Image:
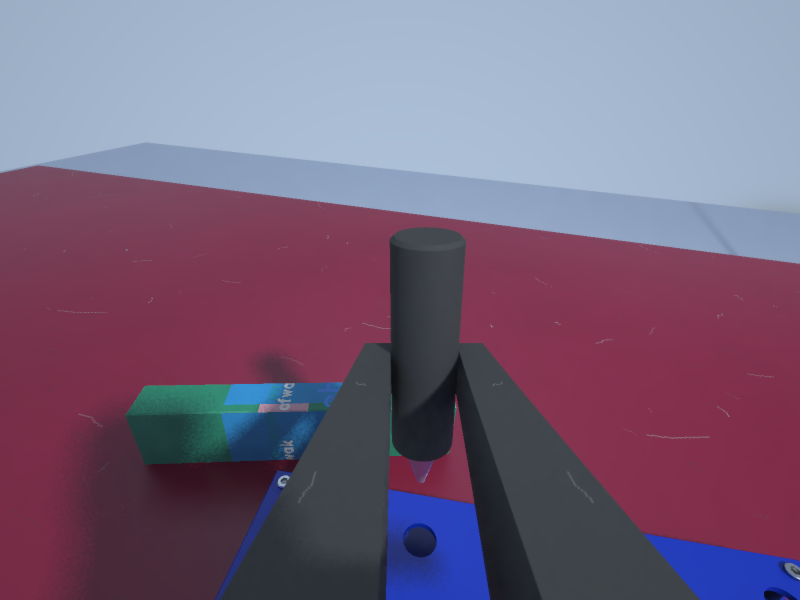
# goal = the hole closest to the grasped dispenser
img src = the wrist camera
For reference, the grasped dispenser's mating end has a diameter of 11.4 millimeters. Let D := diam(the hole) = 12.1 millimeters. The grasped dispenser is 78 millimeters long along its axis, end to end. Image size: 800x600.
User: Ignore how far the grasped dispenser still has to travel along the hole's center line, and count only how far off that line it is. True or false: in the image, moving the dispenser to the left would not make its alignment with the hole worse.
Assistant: False
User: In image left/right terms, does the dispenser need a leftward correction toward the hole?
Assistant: No
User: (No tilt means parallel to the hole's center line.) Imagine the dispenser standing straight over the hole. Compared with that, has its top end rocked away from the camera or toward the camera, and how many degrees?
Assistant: Away from the camera, 6 degrees.
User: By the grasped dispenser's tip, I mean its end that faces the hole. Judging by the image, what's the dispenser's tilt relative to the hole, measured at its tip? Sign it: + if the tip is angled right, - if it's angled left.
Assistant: 4°
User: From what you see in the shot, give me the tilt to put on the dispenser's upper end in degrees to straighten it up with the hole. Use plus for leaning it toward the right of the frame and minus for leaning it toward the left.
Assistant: 4°
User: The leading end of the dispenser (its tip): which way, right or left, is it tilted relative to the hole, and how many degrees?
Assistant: Right, 4°
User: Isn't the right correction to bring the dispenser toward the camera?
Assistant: No
